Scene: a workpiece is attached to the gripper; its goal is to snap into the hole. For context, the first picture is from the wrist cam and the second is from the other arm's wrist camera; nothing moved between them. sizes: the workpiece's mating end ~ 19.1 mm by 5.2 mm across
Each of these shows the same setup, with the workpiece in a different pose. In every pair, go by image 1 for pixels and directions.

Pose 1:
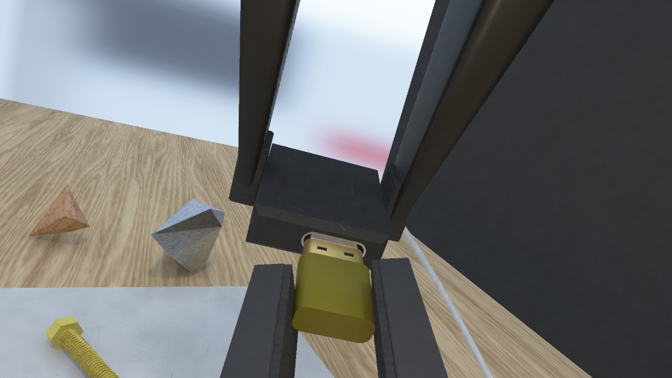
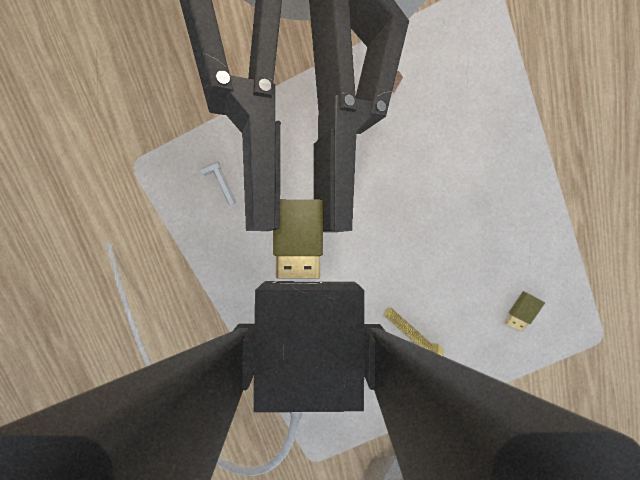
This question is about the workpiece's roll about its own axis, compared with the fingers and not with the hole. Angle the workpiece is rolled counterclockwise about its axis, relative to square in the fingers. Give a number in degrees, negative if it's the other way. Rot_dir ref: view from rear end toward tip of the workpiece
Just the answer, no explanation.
-19

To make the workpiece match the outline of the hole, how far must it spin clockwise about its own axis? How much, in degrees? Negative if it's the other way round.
0
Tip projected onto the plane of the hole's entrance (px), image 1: (333, 246)

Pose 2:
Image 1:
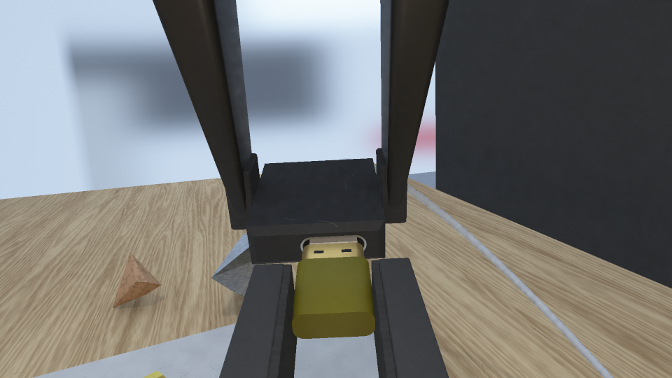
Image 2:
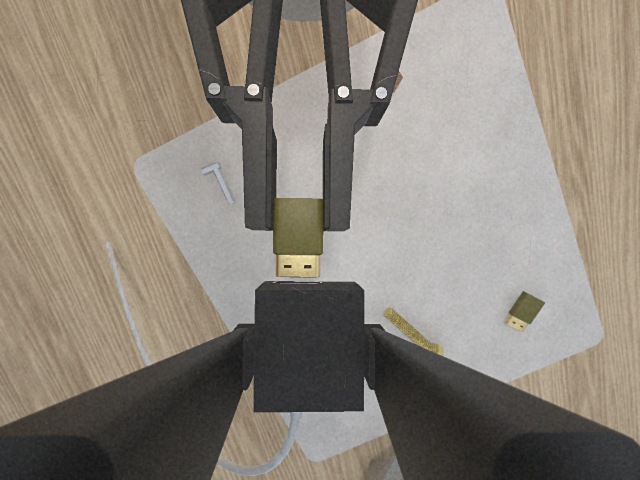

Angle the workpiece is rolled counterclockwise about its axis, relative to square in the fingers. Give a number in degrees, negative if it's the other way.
0

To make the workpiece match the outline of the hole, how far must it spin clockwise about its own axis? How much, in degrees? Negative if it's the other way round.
0
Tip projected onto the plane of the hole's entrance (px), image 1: (332, 245)

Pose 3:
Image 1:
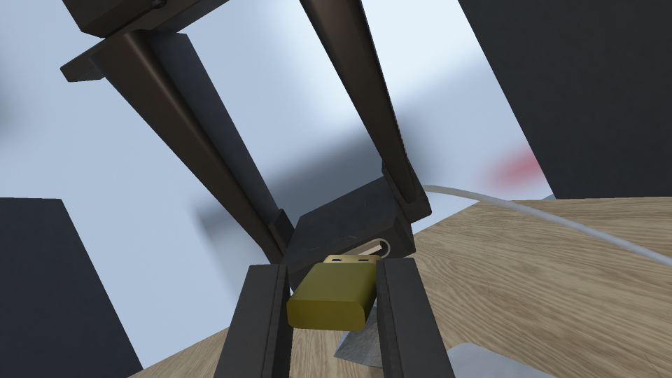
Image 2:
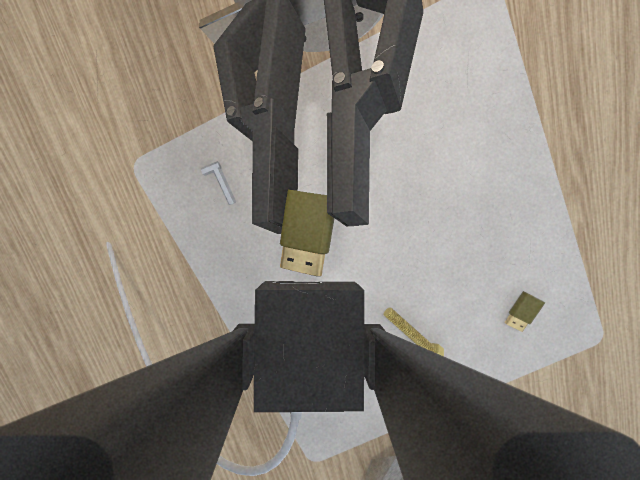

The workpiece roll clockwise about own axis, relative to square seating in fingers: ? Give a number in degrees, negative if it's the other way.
-3

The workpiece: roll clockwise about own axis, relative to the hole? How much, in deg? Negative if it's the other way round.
22
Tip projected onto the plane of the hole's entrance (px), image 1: (354, 255)

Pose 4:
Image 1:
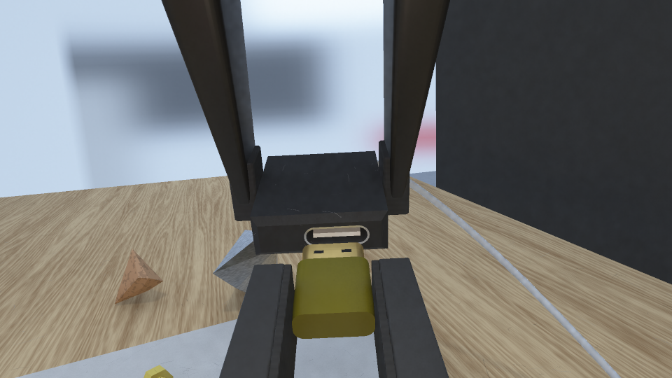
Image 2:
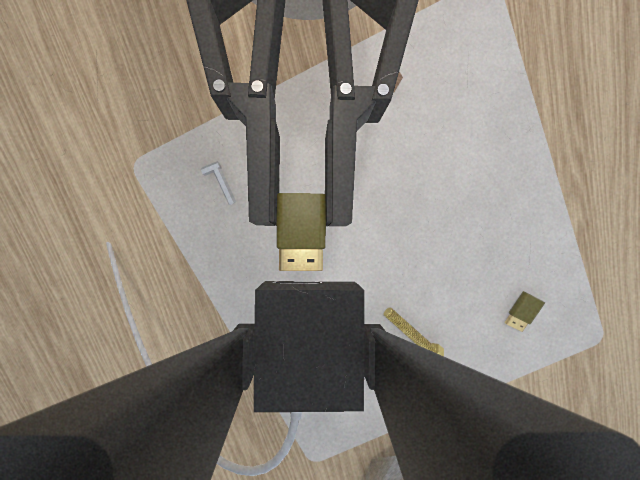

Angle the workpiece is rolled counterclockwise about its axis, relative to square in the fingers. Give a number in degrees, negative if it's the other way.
0

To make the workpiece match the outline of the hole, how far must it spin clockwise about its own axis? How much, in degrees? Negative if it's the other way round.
0
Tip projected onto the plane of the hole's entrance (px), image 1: (332, 241)

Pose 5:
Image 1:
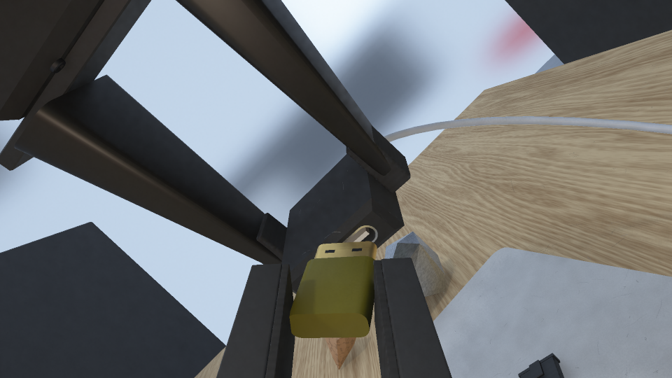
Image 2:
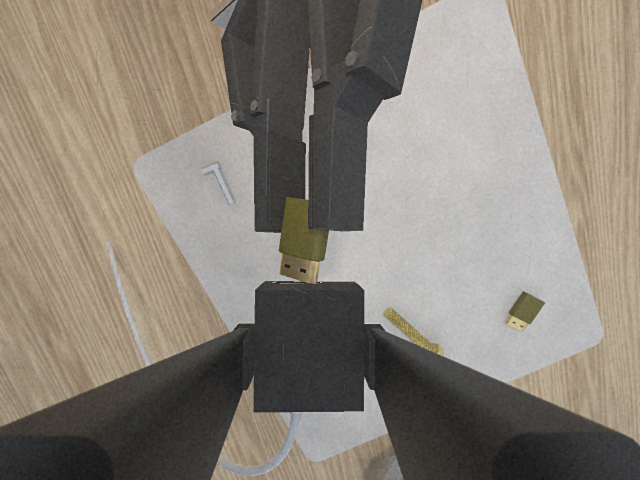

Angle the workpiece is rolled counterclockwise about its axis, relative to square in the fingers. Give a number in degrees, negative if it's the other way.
8

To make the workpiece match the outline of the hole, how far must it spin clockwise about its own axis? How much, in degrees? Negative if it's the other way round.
-36
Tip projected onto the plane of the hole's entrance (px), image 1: (346, 245)

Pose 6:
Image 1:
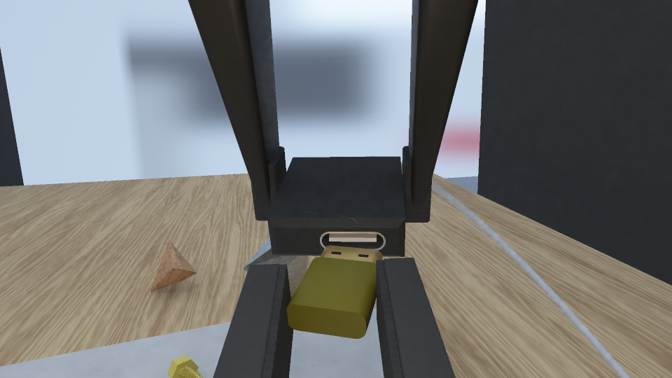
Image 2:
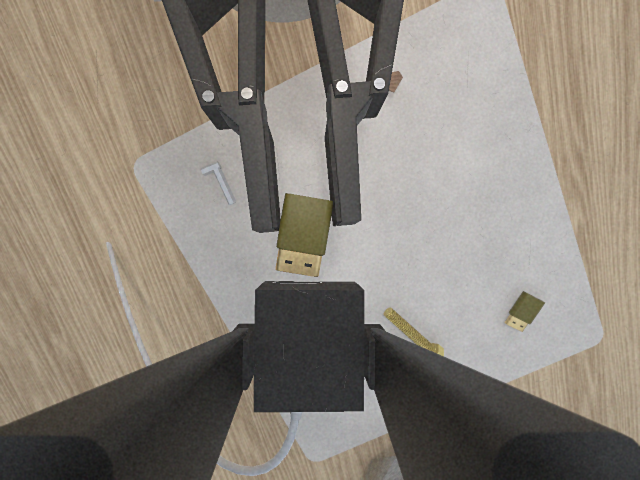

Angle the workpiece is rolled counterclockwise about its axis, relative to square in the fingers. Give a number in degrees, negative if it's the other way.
-1

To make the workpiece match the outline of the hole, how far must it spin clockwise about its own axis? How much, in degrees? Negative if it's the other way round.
0
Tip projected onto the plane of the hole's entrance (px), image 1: (353, 247)
